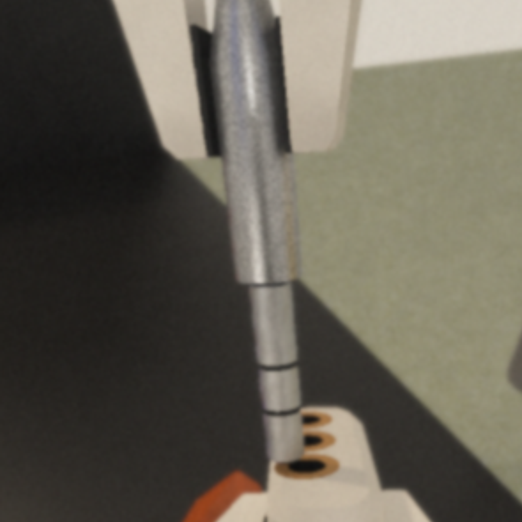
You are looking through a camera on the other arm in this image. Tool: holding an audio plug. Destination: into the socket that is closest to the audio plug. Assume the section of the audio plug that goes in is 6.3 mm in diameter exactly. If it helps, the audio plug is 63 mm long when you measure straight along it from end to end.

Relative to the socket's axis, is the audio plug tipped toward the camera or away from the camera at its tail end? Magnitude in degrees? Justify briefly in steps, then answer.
If it were straight, the audio plug would be seen about 68° from end-on
It's seen about 66° from end-on
Its tail end leans 68 - 66 = 2° toward the camera, so its leading end points away from the camera
Answer: Toward, 2 deg
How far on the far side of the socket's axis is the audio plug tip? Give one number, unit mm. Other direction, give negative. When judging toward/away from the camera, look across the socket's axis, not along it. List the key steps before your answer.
Leading end at (286, 459), socket at (307, 466)
Gap along the axis ≈ 1.1 mm
Pushed straight in, it lands at (287, 465)
Its miss has a component of 2.2 px away from the camera
Scale that way ≈ 2.19 px/mm
Offset = 2.2 / 2.19 = 1.0 mm
Answer: +1.0
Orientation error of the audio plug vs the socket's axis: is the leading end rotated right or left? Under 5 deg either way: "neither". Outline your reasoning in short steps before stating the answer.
Leading end at (286, 459)
50 mm back along its center line: (254, 120)
If it were straight, that would be at (262, 121)
The difference has a component of 7.8 px left
At about 7.36 px/mm, that's 7.8 / 7.36 = 1.1 mm
Its tail end leans asin(1.1 / 50) = 1° that way, so its leading end points right
Answer: neither
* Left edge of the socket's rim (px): (287, 467)
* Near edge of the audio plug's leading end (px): (286, 464)
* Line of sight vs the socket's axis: 68 deg
